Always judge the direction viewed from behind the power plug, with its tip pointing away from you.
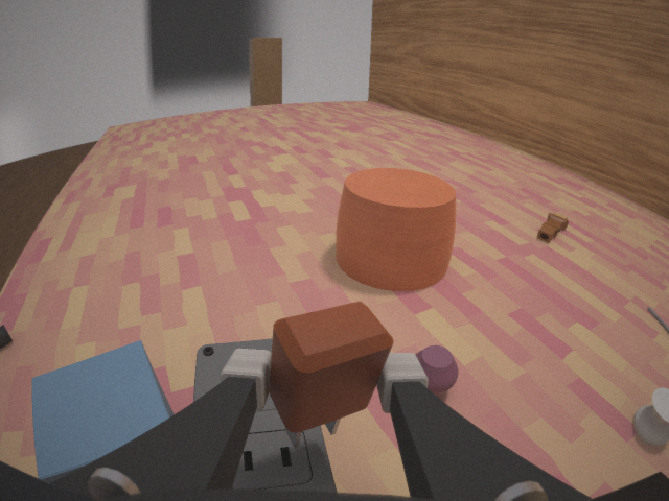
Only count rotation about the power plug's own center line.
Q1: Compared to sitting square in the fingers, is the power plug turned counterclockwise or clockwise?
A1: Counterclockwise
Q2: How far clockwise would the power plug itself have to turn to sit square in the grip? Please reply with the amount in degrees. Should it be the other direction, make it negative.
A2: 28
